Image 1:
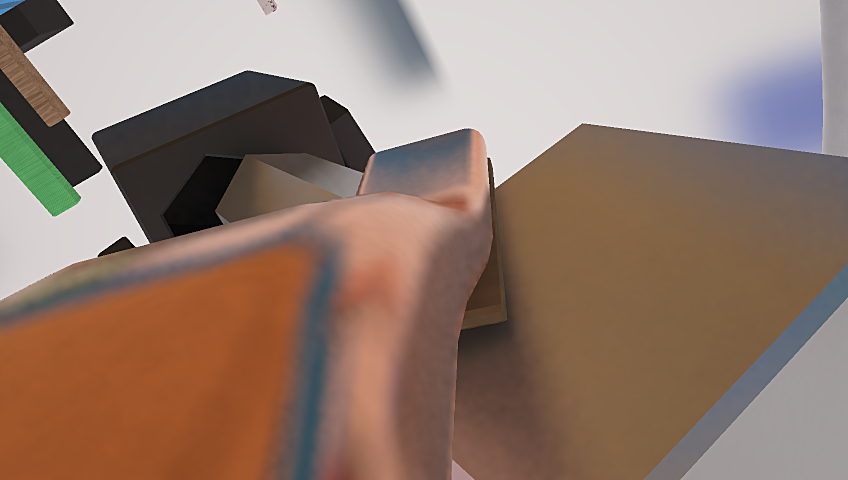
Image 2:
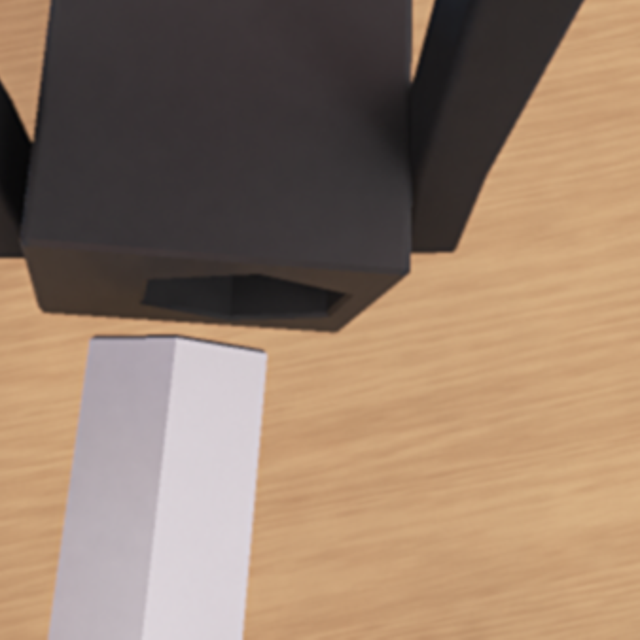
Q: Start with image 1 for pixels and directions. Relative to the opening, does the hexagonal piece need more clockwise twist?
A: Yes.
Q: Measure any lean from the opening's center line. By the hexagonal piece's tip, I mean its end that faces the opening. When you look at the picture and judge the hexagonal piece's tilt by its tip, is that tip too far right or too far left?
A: The tip is too far left.
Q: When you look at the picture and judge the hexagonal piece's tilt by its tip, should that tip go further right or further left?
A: The tip should go further right.
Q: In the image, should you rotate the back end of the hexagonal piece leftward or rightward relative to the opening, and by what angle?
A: Leftward, 2°
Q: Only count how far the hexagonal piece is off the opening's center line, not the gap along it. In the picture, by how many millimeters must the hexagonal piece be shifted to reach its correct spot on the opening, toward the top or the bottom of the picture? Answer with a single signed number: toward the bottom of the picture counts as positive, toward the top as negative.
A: +4 mm
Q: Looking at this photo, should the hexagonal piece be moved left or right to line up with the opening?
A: It should be moved left.
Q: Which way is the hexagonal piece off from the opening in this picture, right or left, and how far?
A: Right, 8 mm
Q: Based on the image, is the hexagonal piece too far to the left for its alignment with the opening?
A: No
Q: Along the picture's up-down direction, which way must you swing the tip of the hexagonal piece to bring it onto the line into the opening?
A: Upward
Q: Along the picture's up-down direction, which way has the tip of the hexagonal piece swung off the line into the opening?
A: Downward
